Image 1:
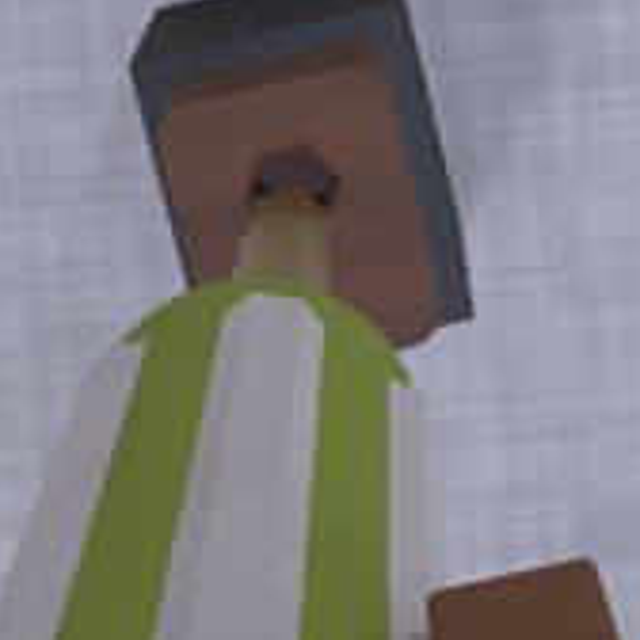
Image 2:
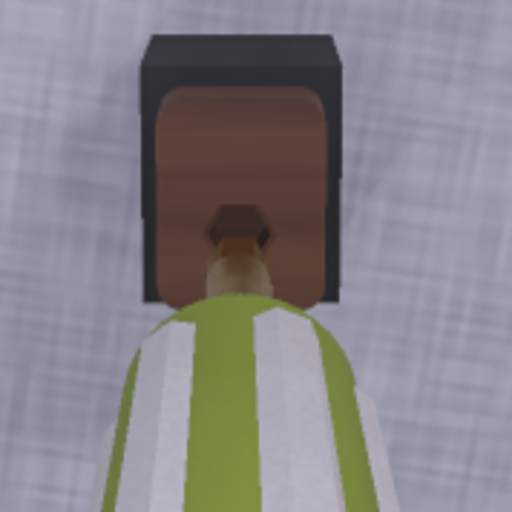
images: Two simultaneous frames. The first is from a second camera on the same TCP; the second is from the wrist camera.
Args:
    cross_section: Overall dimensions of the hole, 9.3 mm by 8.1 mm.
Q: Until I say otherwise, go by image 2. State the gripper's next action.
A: It's lined up and straight, so slide it straight in.
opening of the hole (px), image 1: (292, 189)
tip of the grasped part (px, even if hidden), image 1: (288, 225)
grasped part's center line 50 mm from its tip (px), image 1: (258, 425)
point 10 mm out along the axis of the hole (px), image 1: (289, 217)
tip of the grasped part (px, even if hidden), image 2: (238, 262)
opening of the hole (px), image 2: (239, 235)
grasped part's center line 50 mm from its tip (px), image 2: (240, 398)
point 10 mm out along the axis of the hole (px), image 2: (238, 255)
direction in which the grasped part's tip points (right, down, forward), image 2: [-0.01, -0.21, 0.98]
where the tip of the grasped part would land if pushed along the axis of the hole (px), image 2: (238, 236)
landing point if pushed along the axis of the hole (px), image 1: (293, 187)
